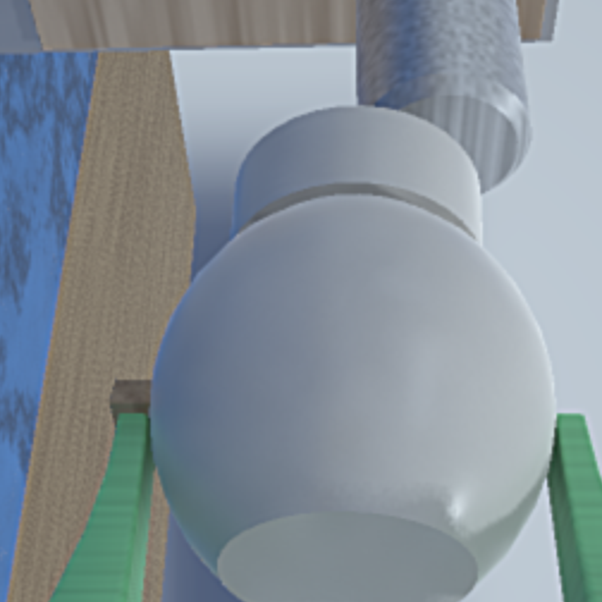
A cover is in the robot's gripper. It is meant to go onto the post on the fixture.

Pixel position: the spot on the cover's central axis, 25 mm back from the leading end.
[353, 354]

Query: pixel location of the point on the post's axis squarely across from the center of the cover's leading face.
[449, 220]

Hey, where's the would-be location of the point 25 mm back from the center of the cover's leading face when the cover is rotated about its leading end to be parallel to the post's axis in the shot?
[359, 353]

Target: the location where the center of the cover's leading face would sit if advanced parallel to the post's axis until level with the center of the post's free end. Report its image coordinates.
[356, 130]

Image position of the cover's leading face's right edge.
[480, 194]

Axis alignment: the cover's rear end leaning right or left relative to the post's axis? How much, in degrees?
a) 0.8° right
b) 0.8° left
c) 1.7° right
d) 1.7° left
d

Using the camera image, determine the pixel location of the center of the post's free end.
[444, 152]

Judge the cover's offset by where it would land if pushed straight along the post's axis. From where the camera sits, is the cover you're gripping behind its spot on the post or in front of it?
In front

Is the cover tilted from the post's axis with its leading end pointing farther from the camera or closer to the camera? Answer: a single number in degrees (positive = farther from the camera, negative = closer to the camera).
-0.1

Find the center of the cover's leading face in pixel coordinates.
[357, 198]

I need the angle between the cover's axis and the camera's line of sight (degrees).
46.1

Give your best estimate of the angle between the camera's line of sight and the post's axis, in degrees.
44.1

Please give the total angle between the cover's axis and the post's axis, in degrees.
1.7
